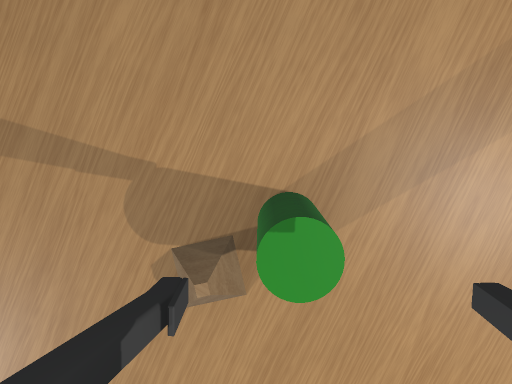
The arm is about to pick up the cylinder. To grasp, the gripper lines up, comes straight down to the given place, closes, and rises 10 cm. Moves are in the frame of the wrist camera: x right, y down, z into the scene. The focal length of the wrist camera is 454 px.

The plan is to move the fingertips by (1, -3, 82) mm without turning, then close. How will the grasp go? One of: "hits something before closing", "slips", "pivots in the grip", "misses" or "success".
success

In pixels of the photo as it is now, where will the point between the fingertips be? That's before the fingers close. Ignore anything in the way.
(307, 253)

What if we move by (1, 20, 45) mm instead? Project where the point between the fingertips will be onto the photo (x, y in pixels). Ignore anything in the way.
(315, 314)

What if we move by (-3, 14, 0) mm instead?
(322, 331)
